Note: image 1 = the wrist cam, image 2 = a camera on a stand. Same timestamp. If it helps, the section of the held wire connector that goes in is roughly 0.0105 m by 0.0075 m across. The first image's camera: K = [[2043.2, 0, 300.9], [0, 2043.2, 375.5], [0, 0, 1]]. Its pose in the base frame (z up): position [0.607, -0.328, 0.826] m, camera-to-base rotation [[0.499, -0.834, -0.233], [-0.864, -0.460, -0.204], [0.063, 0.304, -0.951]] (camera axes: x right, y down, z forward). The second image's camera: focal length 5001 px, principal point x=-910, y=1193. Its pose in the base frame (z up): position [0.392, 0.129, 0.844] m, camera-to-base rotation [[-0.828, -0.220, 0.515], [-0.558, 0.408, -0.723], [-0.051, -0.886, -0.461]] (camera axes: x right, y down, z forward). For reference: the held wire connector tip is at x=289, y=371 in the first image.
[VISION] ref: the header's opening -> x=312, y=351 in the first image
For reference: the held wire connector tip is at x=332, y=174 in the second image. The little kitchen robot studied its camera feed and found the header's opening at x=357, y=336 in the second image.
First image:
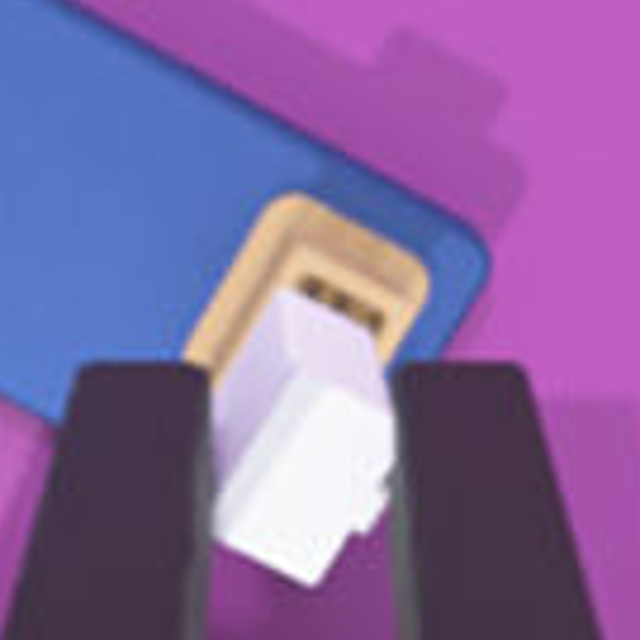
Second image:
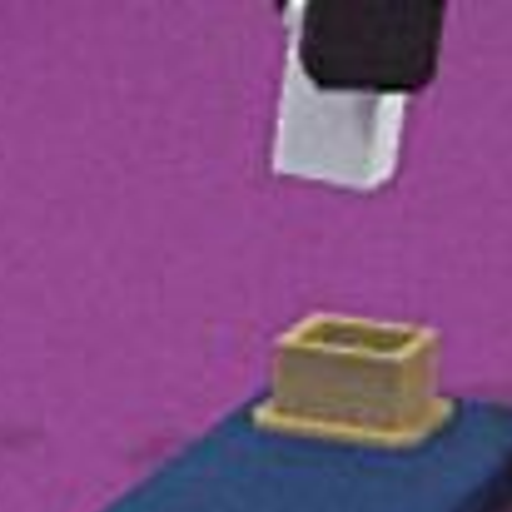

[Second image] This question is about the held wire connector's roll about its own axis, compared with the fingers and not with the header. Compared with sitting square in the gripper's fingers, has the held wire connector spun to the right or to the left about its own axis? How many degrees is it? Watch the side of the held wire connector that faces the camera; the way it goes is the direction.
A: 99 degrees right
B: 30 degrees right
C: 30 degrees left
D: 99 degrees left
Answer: C

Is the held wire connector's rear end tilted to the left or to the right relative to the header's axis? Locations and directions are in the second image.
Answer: right

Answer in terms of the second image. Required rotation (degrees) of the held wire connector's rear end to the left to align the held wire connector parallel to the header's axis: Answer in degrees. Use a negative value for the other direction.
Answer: 5

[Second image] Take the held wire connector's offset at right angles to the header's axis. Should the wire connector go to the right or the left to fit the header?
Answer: It should go to the right.

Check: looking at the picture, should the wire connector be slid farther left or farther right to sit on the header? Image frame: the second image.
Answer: Farther right

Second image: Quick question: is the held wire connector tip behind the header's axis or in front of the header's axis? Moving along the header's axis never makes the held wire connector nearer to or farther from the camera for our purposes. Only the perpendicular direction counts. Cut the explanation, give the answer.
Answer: in front
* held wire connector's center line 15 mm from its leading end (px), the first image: x=303, y=463
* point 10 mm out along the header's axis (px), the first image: x=322, y=391
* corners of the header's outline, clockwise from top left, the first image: x=303, y=268, x=392, y=316, x=321, y=433, x=233, y=386
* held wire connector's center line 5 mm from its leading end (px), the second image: x=339, y=126
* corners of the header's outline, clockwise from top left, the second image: x=293, y=340, x=322, y=319, x=421, y=332, x=393, y=354
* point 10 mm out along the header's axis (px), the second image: x=364, y=243
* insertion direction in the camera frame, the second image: [0.05, 0.89, 0.46]
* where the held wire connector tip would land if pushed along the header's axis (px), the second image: x=321, y=346
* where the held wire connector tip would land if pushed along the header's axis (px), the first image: x=276, y=300
